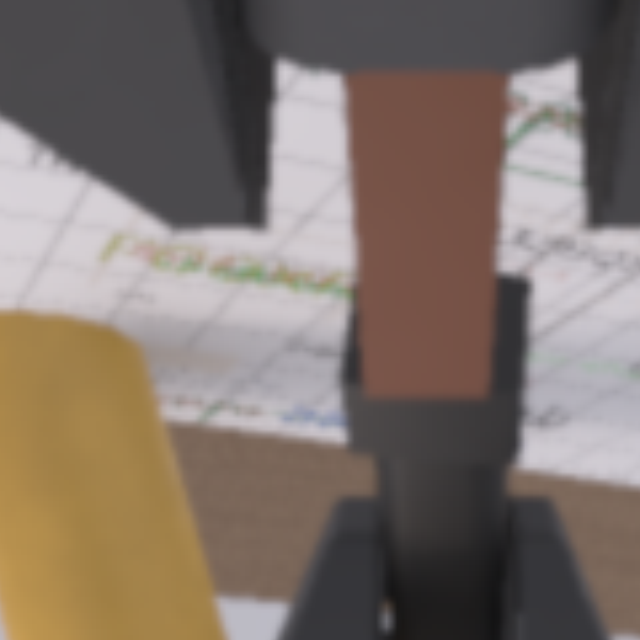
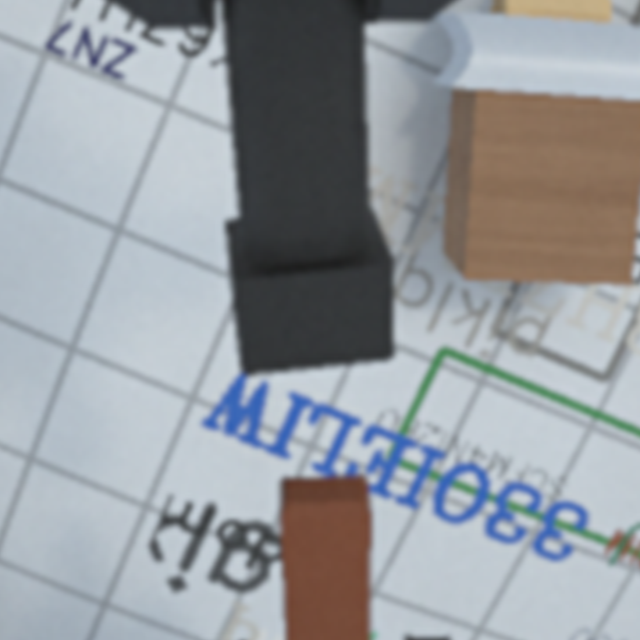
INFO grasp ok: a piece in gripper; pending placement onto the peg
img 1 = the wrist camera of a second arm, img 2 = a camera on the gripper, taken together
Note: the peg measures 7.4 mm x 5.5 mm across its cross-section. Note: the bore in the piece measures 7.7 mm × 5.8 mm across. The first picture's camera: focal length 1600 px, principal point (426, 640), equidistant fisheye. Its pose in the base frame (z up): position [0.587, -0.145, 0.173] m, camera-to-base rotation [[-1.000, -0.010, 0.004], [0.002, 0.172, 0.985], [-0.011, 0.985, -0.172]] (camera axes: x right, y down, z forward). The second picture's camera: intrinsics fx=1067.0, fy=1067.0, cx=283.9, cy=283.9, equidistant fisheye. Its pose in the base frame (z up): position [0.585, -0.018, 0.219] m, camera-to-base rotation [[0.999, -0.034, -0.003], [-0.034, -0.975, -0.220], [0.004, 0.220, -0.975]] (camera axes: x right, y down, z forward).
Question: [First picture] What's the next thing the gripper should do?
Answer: Tilt the piece's rear end 8 degrees away from the viewer, pivoting on its leading end. Twist it 6 degrees clockwise, as seen from its rear end. Shift the piece 0.7 mm to the left and 8.4 mm toward the viewer. Then push it straight on.
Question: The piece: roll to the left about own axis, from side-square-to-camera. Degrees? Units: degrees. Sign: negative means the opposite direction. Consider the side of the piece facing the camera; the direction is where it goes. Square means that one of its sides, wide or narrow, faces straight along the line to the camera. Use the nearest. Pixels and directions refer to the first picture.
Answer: 7
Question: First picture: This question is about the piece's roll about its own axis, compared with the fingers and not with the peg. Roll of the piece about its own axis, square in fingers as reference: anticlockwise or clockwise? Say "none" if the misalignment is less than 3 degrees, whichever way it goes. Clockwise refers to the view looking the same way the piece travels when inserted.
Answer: anticlockwise
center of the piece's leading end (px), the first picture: (437, 325)
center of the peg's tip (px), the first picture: (426, 362)
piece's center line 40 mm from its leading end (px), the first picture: (446, 599)
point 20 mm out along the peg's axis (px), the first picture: (426, 497)
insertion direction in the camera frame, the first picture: [0.00, -0.33, -0.94]
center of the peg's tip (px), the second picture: (324, 488)
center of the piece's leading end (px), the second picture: (311, 335)
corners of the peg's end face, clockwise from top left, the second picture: (282, 473), (365, 470), (369, 504), (282, 507)
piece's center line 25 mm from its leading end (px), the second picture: (294, 47)
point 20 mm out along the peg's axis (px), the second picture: (320, 256)
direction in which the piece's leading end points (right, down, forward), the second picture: [0.06, 0.87, 0.50]
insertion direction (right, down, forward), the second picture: [0.03, 0.93, 0.38]
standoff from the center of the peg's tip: 9.8 mm
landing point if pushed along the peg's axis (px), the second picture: (313, 436)
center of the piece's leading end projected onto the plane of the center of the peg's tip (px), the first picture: (438, 247)
